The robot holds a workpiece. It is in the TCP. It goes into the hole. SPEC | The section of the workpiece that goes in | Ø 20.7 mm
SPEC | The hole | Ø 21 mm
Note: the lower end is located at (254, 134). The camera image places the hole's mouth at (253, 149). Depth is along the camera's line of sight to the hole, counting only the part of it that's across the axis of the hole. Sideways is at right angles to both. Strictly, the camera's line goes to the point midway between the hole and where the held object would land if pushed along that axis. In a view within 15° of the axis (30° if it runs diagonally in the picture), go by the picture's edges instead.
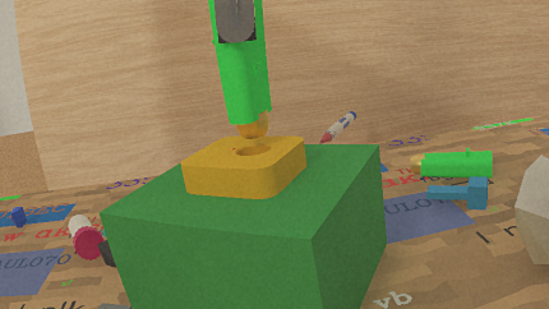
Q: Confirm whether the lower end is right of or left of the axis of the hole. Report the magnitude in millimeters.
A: right, 2 mm
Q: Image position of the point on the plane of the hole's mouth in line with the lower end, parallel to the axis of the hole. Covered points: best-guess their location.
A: (256, 146)
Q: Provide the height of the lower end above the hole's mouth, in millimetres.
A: 8 mm
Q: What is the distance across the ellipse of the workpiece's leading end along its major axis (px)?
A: 25 px
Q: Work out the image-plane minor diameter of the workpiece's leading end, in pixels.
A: 7 px
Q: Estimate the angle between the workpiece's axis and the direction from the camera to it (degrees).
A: 73.3 degrees
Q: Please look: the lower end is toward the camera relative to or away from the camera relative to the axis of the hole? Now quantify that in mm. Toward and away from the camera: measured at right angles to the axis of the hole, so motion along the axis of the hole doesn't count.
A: Unclear from this view: somewhere between 3 mm away and 15 mm away. A closer look or another angle would help.
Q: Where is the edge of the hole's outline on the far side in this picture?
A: (252, 144)
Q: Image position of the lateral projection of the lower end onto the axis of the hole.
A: (251, 137)
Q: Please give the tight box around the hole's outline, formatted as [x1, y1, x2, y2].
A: [236, 144, 270, 155]
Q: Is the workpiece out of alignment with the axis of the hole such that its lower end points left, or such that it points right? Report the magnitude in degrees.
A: right, 1.1 degrees
